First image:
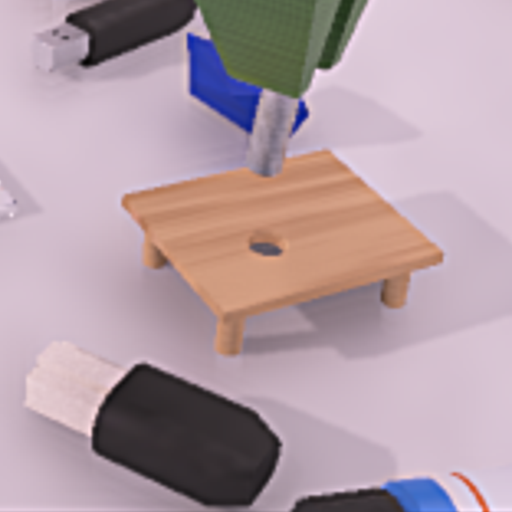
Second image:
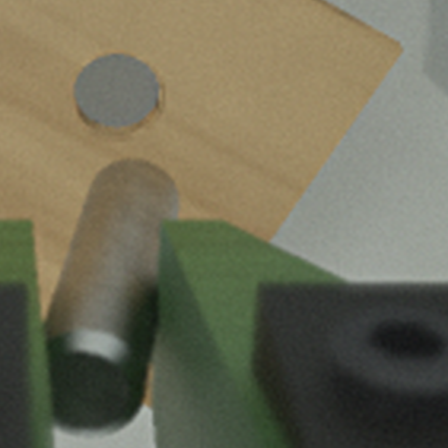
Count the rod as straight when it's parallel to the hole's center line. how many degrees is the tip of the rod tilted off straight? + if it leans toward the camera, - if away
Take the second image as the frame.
-3°
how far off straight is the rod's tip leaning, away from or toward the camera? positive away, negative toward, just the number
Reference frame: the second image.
+3°
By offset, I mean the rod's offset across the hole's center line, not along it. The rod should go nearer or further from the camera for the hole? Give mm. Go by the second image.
Nearer, 2.4 mm.
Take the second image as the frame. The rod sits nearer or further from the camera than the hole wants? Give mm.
Further, 2.4 mm.
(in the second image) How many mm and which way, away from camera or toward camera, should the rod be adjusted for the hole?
2.4 mm toward the camera.
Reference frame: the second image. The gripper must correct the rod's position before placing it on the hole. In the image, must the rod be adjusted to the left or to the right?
To the left
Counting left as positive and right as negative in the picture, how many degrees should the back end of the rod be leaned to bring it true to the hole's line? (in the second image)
-5°
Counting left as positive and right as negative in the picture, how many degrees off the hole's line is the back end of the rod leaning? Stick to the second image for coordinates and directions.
5°
